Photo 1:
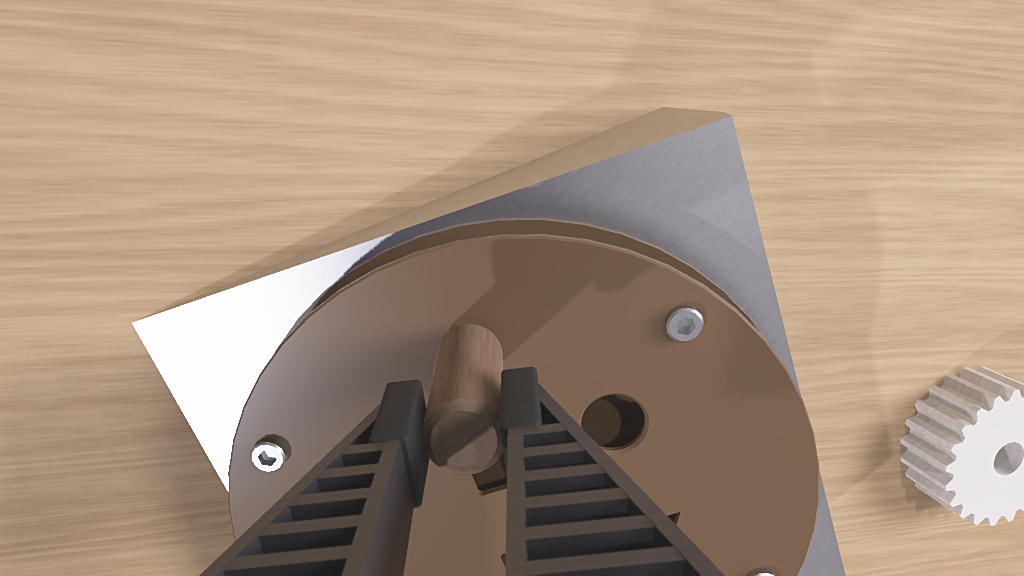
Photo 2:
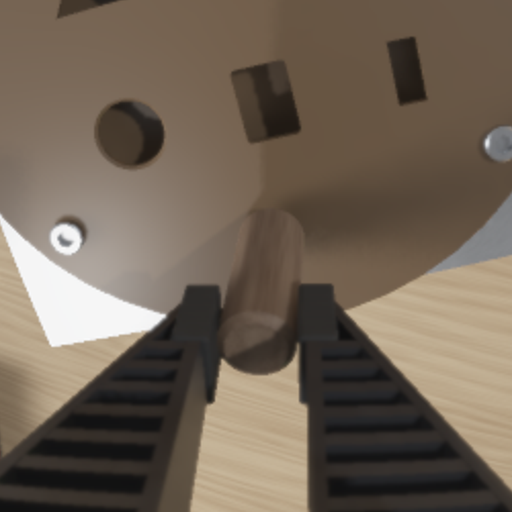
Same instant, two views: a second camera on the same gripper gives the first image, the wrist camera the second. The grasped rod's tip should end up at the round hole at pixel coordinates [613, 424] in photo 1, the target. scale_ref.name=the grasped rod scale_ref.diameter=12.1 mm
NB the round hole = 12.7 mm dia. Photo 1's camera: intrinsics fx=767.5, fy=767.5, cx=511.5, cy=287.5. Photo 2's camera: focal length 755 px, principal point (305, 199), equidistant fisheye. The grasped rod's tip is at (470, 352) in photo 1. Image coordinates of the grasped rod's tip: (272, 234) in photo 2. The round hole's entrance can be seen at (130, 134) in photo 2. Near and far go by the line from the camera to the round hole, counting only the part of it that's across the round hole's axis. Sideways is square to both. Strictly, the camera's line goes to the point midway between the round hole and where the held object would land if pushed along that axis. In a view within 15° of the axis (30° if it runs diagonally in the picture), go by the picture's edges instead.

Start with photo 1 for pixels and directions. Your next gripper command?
Swing the grasped rod's rear end 4° away from the viewer, pivoting on its tip. Shift the grasped rod 26.2 mm to the right and 18.8 mm away from the viewer. Then guide it straight in.
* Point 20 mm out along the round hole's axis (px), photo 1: (628, 484)
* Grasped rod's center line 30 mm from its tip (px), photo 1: (465, 423)
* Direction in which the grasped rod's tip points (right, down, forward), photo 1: [-0.03, -0.27, 0.96]
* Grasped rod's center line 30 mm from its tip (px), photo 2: (259, 327)
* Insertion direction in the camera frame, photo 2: [0.00, -0.37, 0.93]
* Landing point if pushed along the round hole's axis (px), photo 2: (272, 230)
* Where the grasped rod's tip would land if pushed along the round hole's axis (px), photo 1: (470, 349)
